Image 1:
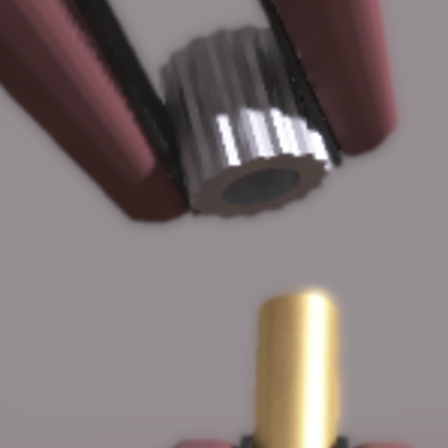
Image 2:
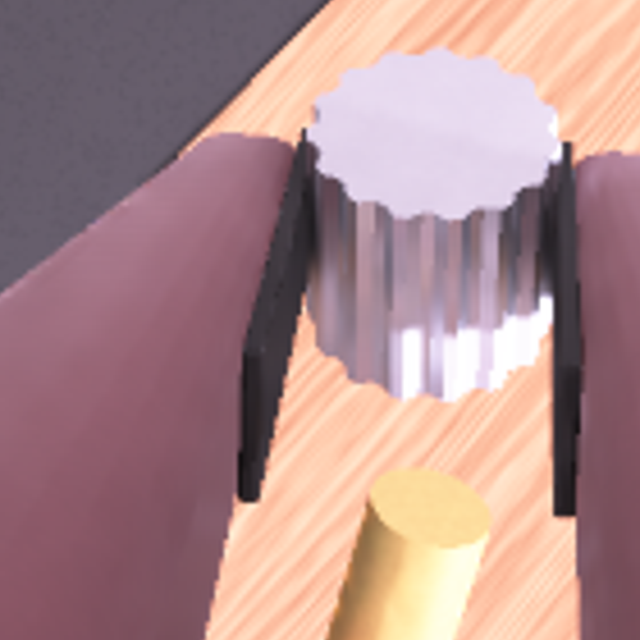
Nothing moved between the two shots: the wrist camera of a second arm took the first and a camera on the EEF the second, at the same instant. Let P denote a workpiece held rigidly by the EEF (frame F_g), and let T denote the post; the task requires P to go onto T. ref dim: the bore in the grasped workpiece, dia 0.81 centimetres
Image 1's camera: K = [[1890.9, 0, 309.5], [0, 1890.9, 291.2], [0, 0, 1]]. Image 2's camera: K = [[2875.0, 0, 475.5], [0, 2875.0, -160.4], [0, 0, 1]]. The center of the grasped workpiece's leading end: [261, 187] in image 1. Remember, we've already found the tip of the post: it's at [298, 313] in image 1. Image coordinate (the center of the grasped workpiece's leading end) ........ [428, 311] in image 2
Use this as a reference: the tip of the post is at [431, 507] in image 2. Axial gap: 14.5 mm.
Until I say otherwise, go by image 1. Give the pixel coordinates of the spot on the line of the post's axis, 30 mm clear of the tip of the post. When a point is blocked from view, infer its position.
[304, 62]

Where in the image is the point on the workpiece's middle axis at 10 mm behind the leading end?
[237, 100]

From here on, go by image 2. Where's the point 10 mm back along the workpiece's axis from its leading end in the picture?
[432, 189]

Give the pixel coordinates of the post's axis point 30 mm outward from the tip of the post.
[560, 99]

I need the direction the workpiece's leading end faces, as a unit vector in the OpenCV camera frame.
[-0.03, 0.80, 0.59]

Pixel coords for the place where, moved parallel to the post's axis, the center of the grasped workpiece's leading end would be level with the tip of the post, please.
[369, 503]

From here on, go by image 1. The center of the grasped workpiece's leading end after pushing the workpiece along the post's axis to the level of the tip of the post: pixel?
[256, 313]

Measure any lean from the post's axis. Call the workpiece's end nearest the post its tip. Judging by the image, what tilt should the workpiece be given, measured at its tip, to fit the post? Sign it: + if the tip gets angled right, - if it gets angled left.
-16°

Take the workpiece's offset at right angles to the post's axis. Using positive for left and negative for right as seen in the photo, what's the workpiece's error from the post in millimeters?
+4.0 mm

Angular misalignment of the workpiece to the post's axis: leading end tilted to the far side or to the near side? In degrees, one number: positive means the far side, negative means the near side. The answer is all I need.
+9

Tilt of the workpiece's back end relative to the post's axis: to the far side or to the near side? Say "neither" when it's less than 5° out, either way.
near side
